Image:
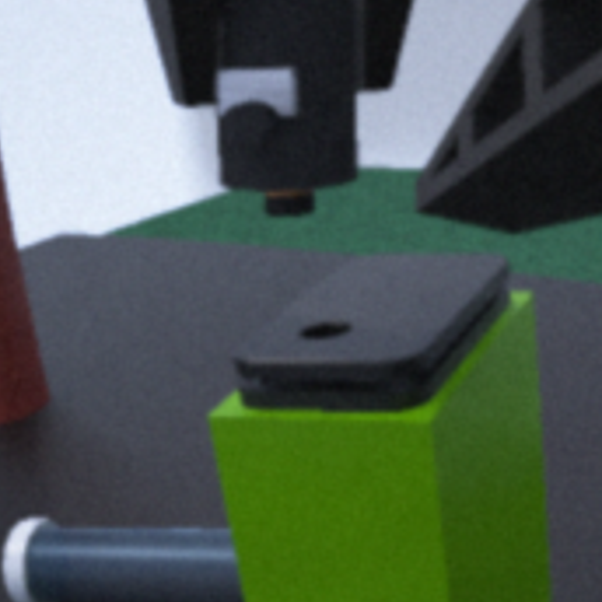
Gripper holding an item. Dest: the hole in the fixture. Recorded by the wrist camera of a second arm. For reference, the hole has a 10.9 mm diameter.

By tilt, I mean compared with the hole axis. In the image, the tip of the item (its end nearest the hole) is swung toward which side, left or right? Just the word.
left
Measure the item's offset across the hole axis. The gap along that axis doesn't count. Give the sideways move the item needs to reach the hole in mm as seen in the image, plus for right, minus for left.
+3.8 mm
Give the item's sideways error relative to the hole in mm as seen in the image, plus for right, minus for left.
-3.8 mm
